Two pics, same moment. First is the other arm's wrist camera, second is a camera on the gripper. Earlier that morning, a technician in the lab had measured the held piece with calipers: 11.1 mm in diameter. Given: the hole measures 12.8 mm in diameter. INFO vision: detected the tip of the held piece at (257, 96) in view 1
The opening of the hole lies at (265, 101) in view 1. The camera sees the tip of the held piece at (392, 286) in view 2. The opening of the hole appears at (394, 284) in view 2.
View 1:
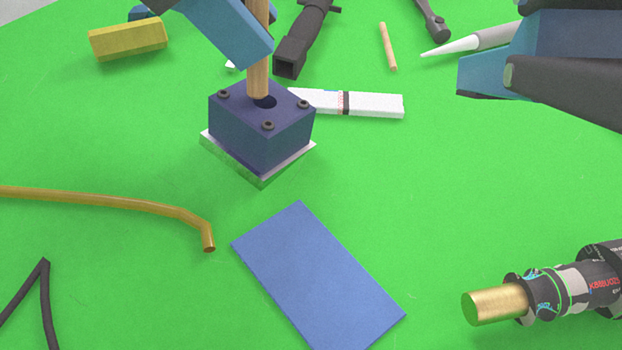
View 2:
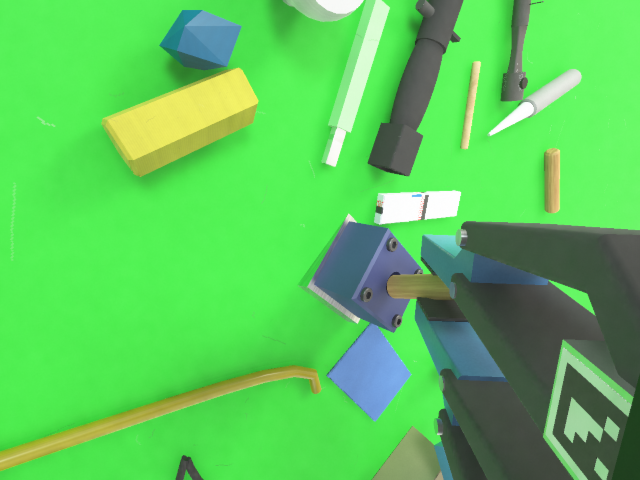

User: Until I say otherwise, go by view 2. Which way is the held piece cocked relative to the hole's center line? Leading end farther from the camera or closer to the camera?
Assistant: farther
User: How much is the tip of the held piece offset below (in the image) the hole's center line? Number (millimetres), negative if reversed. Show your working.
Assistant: Leading end at (392, 286), hole at (394, 284)
Gap along the axis ≈ 2.3 mm
Pushed straight in, it lands at (388, 285)
Its miss has a component of 2.6 px down in the image
Scale that way ≈ 2.04 px/mm
Offset = 2.6 / 2.04 = 1.3 mm
So: 1.3
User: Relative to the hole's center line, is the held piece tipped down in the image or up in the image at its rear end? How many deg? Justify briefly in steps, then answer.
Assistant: Leading end at (392, 286)
20 mm back along its center line: (426, 286)
If it were straight, that would be at (429, 298)
The difference has a component of 10.1 px up in the image
At about 2.28 px/mm, that's 10.1 / 2.28 = 4.4 mm
Its rear end leans asin(4.4 / 20) = 13° that way, so its leading end points down in the image
So: 13° up
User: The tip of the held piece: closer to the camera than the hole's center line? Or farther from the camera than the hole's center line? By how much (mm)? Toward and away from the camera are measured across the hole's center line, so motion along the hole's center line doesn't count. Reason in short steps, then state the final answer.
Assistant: View 2: leading end at (392, 286), hole at (394, 284)
View 1: leading end at (257, 96), hole at (265, 101)
Let g be the gap along the axis, d the offset away from view 2's camera, and s the offset downward in view 2
s ≈ 1.3 mm
In view 2 it looks -0.3 mm out along the axis: 0.83 g + 0.55 d = -0.3
In view 1 it looks -4.2 mm across the axis (right is positive): 0.92 d - 0.4 s = -4.2
Solving: g = 2.3 mm, d = -4.0 mm
So: 4.0 mm closer
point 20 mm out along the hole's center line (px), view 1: (268, 69)
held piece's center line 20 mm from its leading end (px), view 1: (257, 58)
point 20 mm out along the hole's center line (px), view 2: (430, 295)
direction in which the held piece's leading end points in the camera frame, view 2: [-0.56, 0.12, 0.82]
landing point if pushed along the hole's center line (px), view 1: (257, 99)
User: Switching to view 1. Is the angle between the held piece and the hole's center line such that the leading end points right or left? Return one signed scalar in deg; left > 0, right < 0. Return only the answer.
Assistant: -6
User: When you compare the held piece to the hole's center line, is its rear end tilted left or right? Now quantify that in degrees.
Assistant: 6° left
